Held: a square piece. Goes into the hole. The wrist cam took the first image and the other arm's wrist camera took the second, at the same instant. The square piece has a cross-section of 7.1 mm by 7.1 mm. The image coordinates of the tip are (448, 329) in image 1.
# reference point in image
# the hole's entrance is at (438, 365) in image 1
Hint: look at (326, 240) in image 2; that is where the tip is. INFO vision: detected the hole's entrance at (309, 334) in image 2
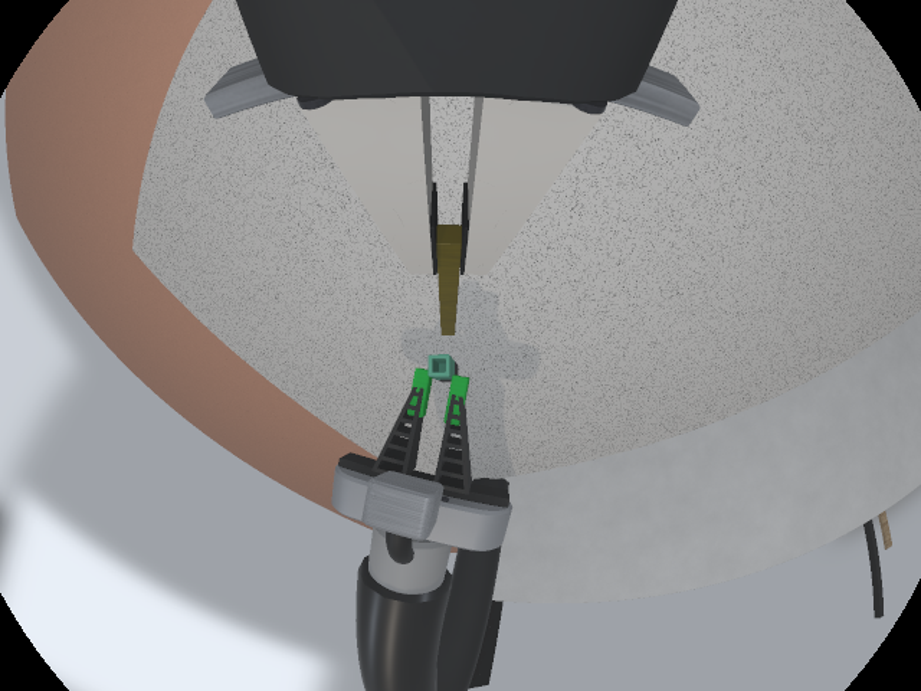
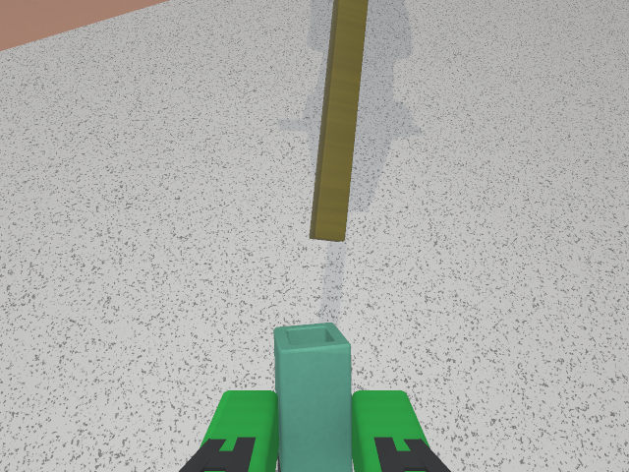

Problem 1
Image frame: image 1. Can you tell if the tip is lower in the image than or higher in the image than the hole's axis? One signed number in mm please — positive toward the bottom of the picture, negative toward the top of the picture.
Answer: -16.5
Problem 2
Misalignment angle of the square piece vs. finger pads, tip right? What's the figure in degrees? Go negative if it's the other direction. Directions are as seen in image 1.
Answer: 0
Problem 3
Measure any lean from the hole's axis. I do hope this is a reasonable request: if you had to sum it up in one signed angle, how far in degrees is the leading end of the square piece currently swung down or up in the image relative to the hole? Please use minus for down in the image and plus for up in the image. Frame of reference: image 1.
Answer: -5°
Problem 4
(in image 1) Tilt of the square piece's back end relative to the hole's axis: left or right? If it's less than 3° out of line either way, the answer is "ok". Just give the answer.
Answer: right
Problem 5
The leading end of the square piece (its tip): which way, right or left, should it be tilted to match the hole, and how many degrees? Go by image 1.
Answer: Right, 8°
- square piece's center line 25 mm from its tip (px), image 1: (448, 310)
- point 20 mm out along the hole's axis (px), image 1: (432, 360)
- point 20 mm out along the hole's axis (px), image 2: (307, 224)
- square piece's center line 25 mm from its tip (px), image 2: (336, 134)
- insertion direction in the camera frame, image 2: [0.02, 1.00, 0.07]
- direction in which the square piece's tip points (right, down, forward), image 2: [-0.10, 0.99, -0.05]
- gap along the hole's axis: 15.8 mm
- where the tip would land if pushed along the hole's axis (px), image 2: (327, 307)
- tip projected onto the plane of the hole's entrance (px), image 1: (452, 335)
